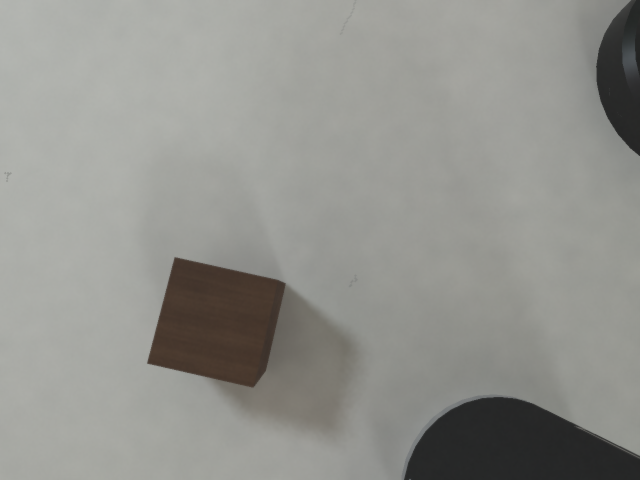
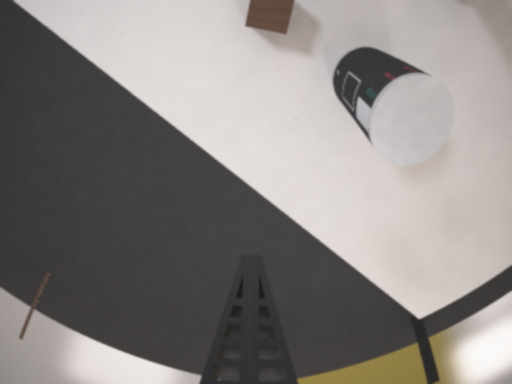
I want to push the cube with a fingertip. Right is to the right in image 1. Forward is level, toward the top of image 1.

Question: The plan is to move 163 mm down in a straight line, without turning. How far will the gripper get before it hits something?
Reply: All the way
